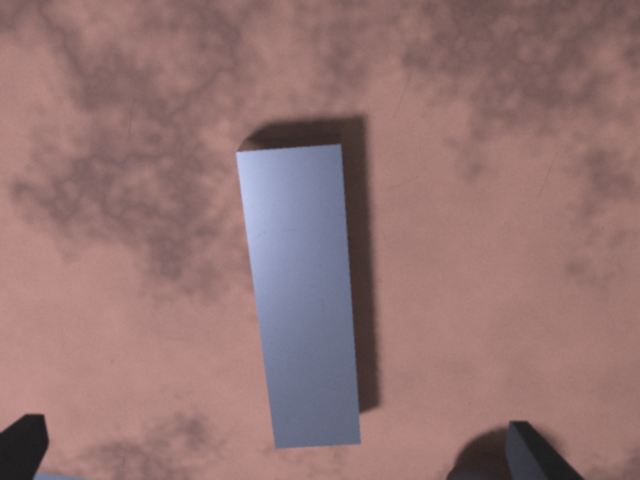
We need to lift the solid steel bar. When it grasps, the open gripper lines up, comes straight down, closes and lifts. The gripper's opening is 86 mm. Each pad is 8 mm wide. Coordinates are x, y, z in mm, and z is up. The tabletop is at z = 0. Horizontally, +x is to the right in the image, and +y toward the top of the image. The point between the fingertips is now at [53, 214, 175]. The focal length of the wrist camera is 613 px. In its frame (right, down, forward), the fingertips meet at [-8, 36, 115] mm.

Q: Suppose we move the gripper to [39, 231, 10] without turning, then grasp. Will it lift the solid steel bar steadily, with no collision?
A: No.

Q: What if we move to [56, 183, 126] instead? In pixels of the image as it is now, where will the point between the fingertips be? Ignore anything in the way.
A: [304, 407]

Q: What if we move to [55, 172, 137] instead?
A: [298, 468]

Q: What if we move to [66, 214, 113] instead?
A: [340, 286]

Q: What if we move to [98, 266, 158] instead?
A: [525, 138]

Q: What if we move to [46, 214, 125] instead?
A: [263, 305]

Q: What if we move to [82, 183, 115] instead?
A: [393, 386]

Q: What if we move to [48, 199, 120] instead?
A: [277, 348]
